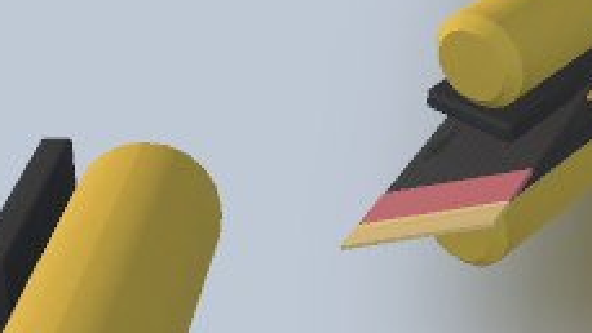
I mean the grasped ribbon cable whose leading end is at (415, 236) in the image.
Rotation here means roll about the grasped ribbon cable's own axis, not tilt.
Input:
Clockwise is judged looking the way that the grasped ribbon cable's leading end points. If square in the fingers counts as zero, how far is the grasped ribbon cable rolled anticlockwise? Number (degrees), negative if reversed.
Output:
-27
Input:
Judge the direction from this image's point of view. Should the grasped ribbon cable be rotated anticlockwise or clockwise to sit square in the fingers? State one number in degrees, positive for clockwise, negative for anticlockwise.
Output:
27
